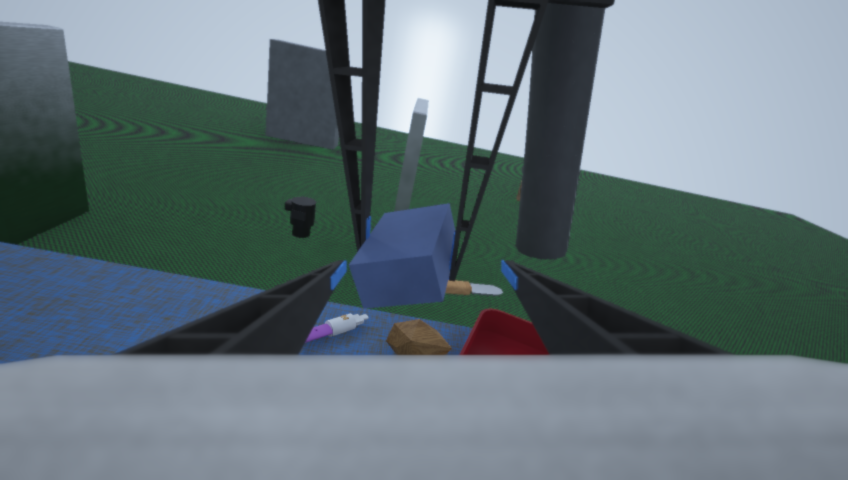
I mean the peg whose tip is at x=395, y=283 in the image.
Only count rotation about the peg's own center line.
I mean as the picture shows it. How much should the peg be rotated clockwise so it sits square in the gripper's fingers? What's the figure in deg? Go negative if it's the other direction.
18
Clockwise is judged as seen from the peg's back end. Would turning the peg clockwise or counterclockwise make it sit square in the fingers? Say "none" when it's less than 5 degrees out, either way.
counterclockwise
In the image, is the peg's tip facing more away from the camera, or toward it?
toward
